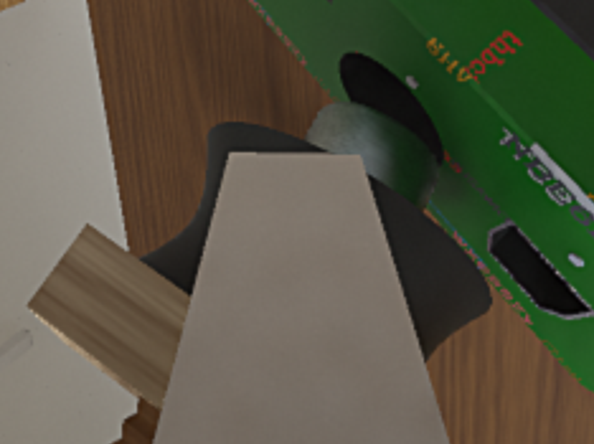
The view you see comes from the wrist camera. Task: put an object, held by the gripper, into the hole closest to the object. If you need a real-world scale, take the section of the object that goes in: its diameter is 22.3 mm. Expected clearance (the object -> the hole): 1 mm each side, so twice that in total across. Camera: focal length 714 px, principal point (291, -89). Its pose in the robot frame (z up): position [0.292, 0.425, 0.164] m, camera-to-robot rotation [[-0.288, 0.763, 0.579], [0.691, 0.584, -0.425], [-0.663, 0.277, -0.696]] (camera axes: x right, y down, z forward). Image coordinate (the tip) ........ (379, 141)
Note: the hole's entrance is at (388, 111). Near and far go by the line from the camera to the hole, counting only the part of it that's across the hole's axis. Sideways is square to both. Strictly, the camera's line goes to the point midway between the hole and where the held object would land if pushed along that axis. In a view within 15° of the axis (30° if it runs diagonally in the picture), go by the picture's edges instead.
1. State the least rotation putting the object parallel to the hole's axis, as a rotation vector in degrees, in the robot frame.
[18, 0, -6]

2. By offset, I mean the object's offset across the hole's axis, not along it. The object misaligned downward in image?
Yes

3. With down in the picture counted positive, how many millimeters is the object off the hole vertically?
2.7 mm

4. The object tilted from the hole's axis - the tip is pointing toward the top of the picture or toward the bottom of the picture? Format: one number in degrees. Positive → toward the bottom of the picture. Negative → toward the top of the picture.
-18

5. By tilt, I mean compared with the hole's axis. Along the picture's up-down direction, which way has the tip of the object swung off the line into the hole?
Upward

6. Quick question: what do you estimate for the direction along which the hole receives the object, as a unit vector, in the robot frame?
[-0.33, 0.04, -0.94]

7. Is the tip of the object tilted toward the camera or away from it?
away

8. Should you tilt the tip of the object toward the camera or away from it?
toward

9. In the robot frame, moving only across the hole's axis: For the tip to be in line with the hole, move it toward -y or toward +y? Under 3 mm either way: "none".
none

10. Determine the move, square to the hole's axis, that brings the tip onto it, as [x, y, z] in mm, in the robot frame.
[-2.0, -2.4, 0.6]

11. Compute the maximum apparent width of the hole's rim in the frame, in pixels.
148

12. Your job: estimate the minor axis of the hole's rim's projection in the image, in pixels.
56

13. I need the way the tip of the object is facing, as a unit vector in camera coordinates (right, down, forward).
[0.50, -0.65, 0.57]

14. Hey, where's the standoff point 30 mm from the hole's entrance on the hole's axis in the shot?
(252, 231)

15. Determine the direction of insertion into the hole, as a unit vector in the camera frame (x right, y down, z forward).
[0.75, -0.49, 0.45]

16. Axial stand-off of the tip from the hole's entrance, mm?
4.2 mm

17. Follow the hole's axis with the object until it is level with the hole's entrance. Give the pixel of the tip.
(396, 126)
